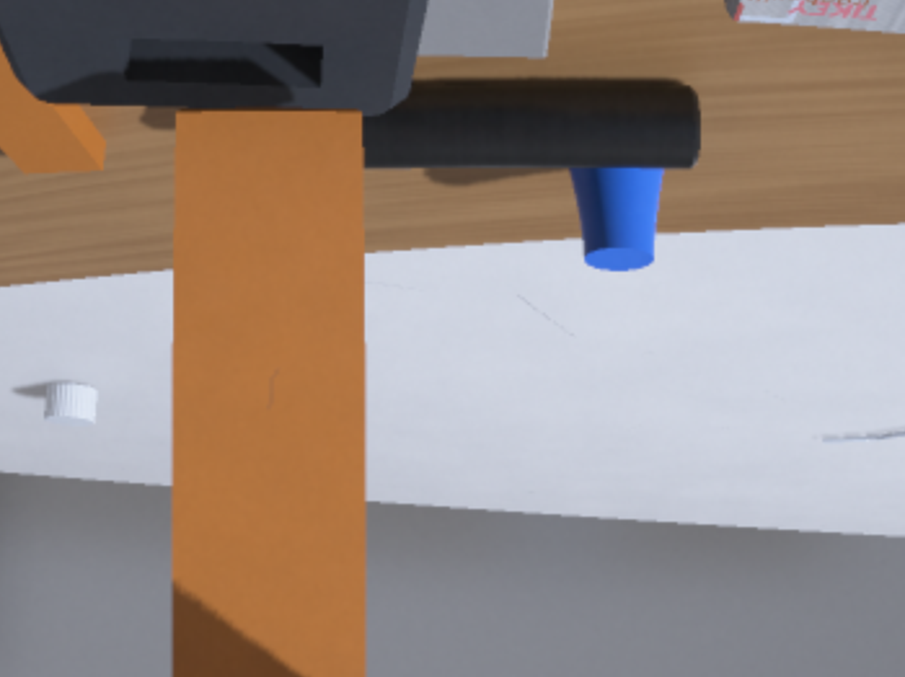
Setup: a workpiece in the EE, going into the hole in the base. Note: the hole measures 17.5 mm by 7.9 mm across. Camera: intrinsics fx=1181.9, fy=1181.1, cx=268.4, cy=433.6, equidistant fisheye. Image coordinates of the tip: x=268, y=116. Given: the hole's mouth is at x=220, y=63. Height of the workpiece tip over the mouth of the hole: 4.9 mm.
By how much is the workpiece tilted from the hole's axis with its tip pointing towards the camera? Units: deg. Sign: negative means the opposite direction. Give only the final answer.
7
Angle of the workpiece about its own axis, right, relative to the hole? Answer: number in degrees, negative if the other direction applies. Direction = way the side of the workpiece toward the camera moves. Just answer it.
1
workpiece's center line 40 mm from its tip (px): x=268, y=593
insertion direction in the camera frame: [0.06, -0.98, 0.18]
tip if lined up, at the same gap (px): x=216, y=113
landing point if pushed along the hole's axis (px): x=272, y=66
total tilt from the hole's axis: 8°
